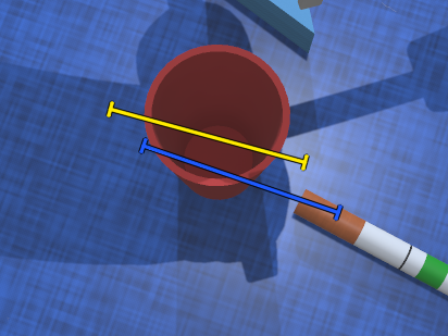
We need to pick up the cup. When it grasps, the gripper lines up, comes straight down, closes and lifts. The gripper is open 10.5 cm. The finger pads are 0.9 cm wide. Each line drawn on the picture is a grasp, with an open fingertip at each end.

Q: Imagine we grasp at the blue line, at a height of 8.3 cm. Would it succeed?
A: No
